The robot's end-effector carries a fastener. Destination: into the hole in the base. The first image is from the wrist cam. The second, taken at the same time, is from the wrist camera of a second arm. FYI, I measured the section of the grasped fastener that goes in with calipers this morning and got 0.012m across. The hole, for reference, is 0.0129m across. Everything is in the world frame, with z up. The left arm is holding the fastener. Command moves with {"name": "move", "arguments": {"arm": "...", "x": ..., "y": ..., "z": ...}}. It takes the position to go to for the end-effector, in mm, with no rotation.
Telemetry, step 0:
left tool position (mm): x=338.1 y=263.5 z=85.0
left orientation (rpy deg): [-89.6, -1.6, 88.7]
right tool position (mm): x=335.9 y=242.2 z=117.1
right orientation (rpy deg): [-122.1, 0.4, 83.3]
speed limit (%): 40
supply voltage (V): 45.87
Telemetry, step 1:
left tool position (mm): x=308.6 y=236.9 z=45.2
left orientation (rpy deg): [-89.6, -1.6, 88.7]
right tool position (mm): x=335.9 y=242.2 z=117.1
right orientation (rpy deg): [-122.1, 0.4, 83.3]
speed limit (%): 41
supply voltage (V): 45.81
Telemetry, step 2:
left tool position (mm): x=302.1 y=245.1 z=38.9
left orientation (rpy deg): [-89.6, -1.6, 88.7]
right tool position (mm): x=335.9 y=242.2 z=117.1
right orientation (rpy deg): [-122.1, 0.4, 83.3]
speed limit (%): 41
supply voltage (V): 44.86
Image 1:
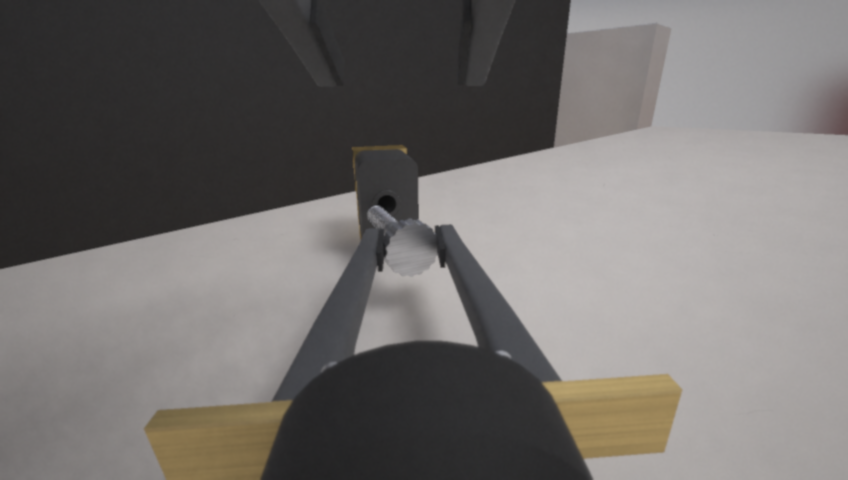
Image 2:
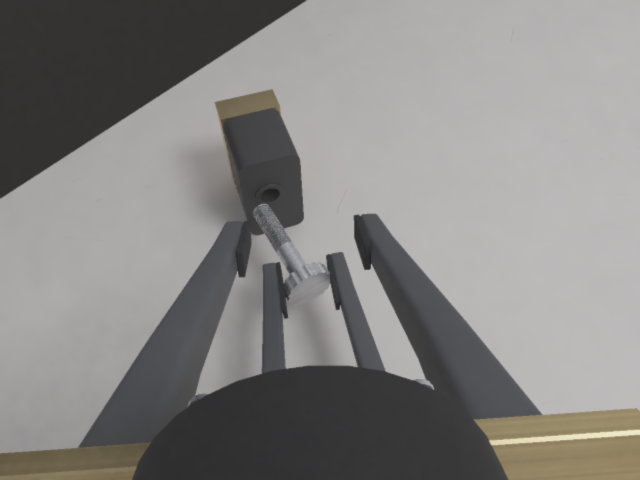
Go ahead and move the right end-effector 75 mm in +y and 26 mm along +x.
{"name": "move", "arguments": {"arm": "right", "x": 361.9, "y": 317.2, "z": 117.1}}
